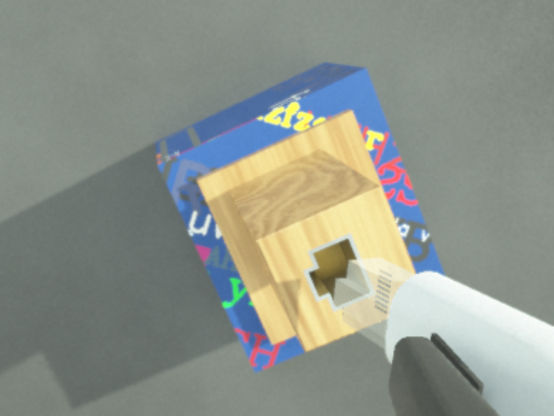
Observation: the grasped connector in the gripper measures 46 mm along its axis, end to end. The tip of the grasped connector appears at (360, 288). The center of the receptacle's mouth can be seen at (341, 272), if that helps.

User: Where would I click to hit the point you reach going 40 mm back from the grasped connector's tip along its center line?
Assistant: (546, 395)

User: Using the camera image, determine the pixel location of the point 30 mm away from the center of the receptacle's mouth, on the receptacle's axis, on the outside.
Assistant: (393, 335)

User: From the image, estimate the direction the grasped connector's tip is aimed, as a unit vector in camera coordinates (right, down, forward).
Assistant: [-0.30, -0.28, 0.91]

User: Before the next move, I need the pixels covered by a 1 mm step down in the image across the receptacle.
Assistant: 4.9

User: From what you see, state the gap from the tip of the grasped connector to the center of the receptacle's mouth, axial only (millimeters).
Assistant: 8.8 mm

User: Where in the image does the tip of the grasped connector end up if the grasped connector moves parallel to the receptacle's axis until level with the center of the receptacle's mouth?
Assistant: (346, 273)

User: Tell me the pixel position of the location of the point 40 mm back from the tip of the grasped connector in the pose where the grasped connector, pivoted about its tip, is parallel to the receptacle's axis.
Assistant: (451, 396)

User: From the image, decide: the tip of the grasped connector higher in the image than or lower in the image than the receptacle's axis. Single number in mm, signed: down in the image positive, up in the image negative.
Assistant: 0.1

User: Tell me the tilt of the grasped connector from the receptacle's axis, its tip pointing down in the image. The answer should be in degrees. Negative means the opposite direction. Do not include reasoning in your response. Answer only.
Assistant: -1.2

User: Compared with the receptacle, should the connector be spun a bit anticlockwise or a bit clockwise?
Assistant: anticlockwise

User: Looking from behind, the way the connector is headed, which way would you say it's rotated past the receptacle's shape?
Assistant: Clockwise.

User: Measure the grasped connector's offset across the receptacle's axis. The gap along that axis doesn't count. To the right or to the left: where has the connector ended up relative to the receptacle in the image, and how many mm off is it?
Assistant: To the right, 1.0 mm

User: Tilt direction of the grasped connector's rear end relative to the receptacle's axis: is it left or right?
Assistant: Right

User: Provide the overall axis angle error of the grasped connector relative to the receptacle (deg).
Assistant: 19.2°
